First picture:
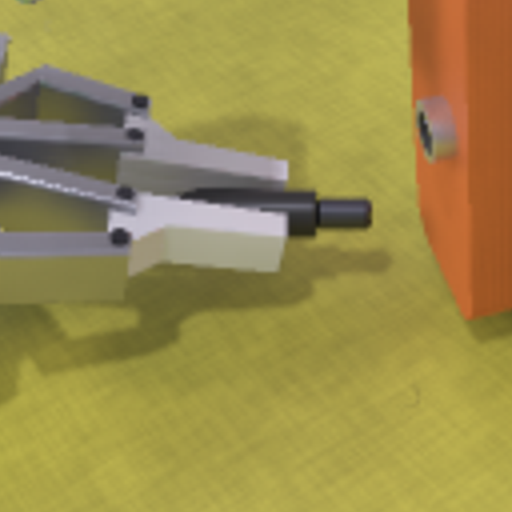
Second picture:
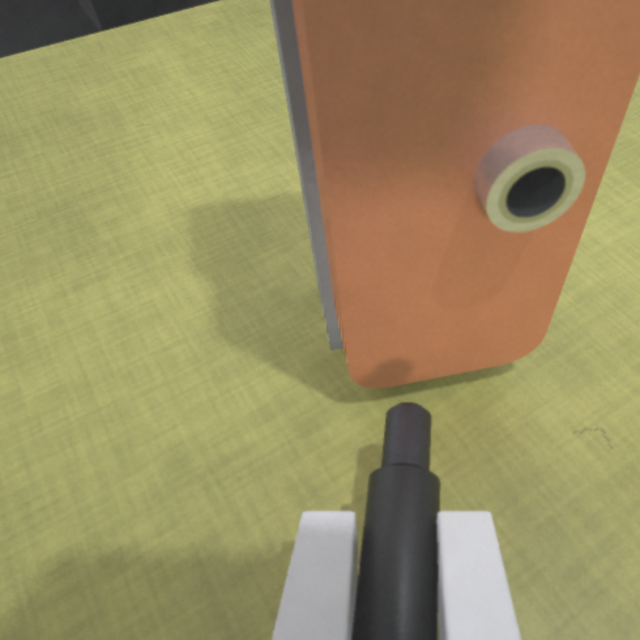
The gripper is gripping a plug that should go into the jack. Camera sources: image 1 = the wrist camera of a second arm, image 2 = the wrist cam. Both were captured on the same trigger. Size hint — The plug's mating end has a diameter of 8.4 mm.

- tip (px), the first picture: (371, 214)
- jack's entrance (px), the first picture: (424, 131)
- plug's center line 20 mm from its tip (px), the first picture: (292, 213)
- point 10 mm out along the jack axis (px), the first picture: (381, 141)
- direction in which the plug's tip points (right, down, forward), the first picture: [1.00, 0.01, 0.08]
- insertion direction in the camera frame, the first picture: [0.94, -0.21, 0.28]
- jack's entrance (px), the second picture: (535, 193)
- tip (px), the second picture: (409, 410)
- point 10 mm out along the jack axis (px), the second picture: (563, 240)
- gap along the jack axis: 0.9 cm
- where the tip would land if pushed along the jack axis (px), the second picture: (397, 369)
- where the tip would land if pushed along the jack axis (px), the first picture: (406, 205)

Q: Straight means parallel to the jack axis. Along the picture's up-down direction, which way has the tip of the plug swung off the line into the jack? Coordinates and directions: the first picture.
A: Downward

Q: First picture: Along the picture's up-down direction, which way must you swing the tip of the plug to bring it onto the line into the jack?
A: Upward

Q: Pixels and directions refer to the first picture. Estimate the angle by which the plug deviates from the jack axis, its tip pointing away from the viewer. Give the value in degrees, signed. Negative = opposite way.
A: -11

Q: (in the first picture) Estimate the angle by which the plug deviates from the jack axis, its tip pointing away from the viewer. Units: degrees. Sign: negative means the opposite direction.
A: -11

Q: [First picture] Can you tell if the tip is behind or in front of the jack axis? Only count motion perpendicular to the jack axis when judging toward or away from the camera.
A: behind

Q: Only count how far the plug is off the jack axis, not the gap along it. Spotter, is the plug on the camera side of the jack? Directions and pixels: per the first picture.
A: No

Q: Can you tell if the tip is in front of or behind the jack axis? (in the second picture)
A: behind
